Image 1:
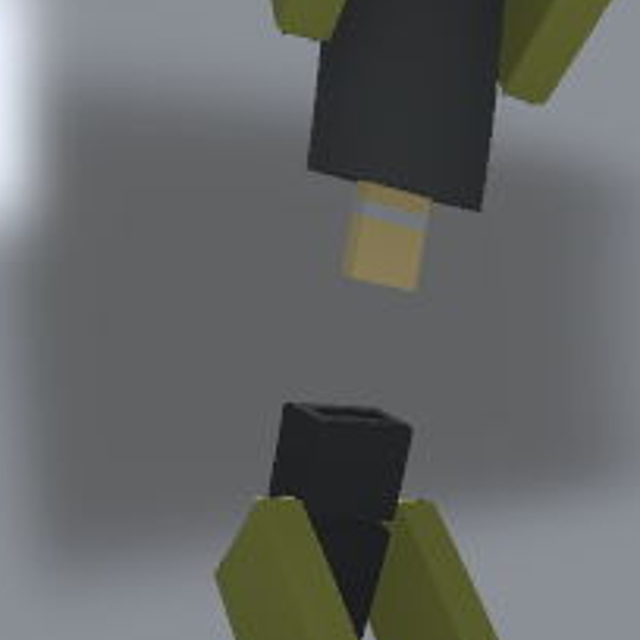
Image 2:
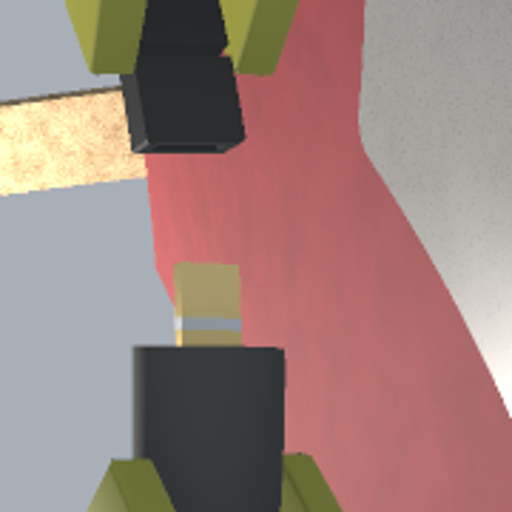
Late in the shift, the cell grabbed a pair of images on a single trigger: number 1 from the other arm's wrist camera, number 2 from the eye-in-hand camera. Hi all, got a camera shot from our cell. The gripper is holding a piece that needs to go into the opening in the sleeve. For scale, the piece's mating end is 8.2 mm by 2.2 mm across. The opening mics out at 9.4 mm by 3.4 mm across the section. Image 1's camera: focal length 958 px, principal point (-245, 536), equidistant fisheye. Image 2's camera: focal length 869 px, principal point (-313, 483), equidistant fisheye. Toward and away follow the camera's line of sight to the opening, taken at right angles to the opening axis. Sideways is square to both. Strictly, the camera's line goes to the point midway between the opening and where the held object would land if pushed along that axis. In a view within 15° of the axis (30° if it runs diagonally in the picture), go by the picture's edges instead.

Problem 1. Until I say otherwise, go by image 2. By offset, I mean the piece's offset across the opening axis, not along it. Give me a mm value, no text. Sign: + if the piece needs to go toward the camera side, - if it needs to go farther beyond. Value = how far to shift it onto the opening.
-1.6

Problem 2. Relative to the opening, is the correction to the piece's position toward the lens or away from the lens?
Away from the lens

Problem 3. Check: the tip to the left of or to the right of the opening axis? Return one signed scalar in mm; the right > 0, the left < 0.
0.5

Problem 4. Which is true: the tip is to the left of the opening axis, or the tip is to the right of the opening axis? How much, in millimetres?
Right, 0.5 mm

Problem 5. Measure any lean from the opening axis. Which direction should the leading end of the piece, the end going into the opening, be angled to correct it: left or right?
left

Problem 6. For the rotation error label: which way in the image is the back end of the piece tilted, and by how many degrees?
Left, 2.7°

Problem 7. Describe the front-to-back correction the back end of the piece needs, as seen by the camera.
Leaning away from the camera
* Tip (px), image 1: (378, 282)
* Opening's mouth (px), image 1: (349, 413)
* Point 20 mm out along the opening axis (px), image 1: (375, 230)
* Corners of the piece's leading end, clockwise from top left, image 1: (343, 274), (402, 287), (412, 291), (353, 277)
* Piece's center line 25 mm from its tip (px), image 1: (410, 49)
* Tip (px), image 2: (206, 264)
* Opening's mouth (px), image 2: (188, 148)
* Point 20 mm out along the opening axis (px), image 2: (206, 308)
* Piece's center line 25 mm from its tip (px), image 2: (207, 470)
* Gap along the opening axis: 14.7 mm
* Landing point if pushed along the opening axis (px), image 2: (191, 145)
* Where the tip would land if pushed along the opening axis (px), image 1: (358, 417)
